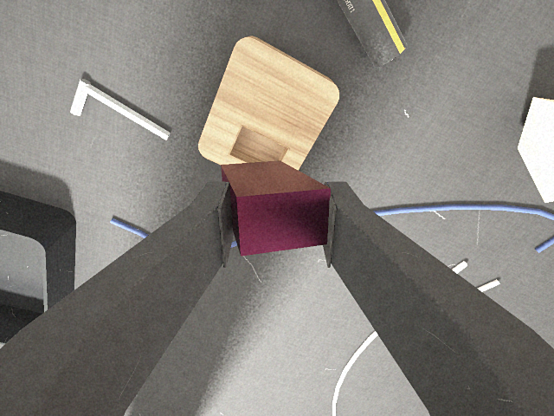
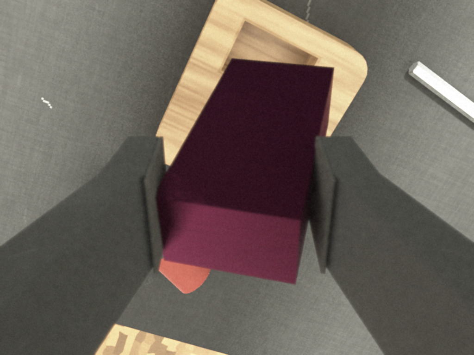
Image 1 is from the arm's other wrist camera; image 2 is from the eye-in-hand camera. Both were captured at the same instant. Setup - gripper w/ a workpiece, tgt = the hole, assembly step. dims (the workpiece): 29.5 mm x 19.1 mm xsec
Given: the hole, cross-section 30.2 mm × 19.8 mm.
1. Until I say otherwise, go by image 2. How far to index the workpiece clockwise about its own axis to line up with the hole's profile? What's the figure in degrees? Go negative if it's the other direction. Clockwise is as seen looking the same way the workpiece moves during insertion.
26.4
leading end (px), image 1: [252, 181]
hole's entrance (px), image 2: [269, 64]
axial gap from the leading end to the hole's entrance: 38.0 mm
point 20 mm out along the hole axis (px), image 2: [274, 79]
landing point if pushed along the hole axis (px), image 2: [271, 62]
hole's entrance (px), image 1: [258, 152]
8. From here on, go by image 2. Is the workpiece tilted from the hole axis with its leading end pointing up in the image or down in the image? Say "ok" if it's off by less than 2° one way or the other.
up
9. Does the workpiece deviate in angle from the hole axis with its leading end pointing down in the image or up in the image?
up
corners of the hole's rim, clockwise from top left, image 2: [245, 21], [318, 58], [292, 105], [220, 71]
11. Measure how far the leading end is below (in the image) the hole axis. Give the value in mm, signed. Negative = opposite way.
-0.9
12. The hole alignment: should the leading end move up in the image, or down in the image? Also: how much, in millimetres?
down, 0.9 mm
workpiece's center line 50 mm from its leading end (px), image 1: [276, 211]
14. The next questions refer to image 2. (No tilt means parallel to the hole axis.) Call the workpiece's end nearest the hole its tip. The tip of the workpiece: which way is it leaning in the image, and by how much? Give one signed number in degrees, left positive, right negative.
-15.4°
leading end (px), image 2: [281, 92]
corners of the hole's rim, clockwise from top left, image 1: [242, 126], [288, 149], [273, 175], [229, 155]
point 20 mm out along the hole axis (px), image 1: [256, 165]
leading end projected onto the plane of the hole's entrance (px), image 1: [257, 153]
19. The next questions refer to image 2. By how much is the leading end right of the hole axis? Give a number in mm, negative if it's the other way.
0.5
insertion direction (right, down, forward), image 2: [-0.02, -0.44, 0.90]
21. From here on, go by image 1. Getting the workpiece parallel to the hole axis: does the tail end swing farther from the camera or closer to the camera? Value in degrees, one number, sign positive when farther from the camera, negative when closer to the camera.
17.2
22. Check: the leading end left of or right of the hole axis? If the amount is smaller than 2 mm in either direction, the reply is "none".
none
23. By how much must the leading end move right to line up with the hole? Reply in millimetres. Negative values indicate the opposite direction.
0.3
